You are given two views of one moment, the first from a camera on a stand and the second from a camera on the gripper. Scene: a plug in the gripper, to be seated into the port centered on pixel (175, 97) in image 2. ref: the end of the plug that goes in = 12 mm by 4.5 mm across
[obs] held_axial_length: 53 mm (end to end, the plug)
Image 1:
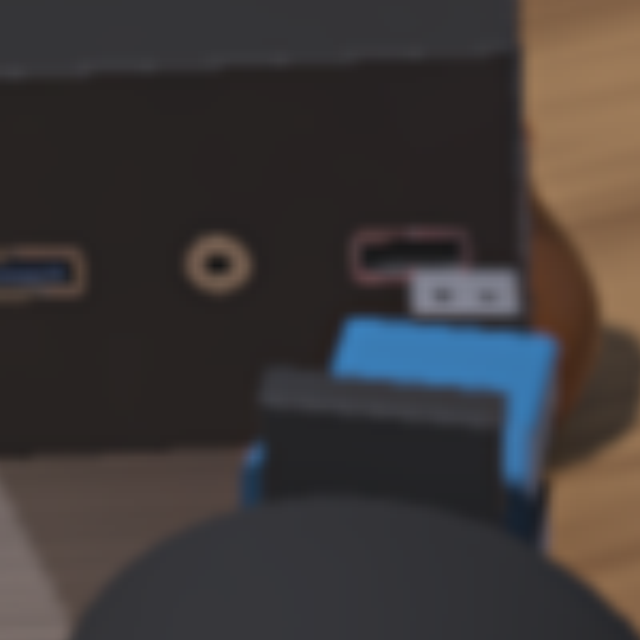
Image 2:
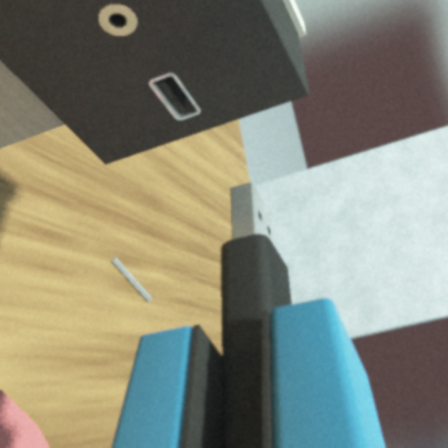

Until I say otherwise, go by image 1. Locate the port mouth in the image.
(411, 255)
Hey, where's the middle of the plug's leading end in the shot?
(463, 286)
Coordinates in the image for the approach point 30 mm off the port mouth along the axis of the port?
(414, 392)
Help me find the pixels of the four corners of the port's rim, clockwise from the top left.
(358, 239), (462, 234), (463, 270), (360, 275)
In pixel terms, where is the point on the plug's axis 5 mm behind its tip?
(464, 310)
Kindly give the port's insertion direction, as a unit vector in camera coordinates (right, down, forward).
[-0.01, -0.59, 0.81]
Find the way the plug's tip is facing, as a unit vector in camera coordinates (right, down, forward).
[-0.01, -0.59, 0.81]
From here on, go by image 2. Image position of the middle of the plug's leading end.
(251, 201)
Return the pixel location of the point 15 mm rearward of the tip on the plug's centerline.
(256, 271)
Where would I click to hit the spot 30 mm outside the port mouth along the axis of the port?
(168, 203)
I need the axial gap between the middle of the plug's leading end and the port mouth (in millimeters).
30
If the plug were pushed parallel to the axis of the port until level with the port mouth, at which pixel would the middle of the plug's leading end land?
(244, 95)
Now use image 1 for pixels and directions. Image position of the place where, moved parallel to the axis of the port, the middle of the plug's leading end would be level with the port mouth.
(458, 150)
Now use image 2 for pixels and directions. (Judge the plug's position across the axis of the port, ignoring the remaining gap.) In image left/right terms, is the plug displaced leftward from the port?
No
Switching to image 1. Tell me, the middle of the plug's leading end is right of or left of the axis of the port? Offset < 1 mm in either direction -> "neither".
Right
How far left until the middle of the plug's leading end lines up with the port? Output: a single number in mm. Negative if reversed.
6
